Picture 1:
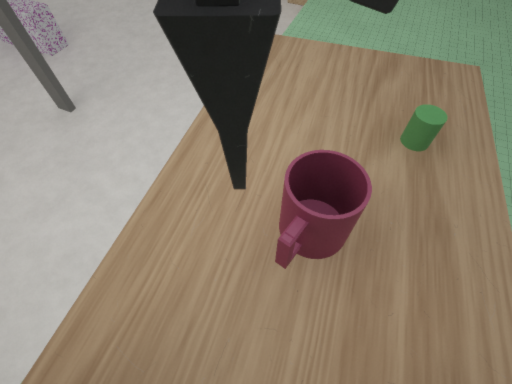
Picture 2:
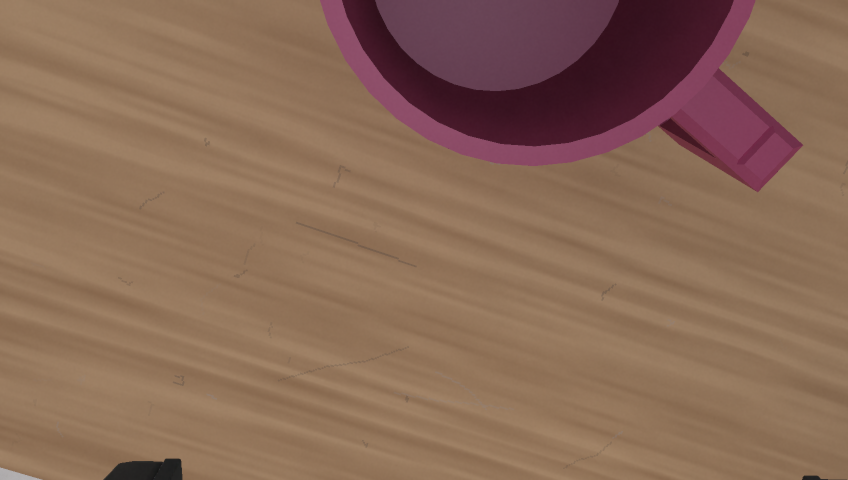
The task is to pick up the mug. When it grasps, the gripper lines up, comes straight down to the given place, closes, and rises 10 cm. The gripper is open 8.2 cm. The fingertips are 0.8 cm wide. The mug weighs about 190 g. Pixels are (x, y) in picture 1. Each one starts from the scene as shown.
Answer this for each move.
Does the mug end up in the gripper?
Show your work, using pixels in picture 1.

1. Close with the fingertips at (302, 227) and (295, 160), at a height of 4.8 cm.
Way in: a finger hits the mug at (309, 209).
Answer: No

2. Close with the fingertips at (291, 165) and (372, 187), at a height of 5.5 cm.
Way in: clear.
The fingers overlap it by 3.0 cm from their tips.
They meet a corner or a slope.
That's too steep for friction to hold.
Answer: No

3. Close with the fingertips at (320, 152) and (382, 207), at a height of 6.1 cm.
Way in: clear.
The fingers overlap it by 2.3 cm from their tips.
They meet a corner or a slope.
That's too steep for friction to hold.
Answer: No
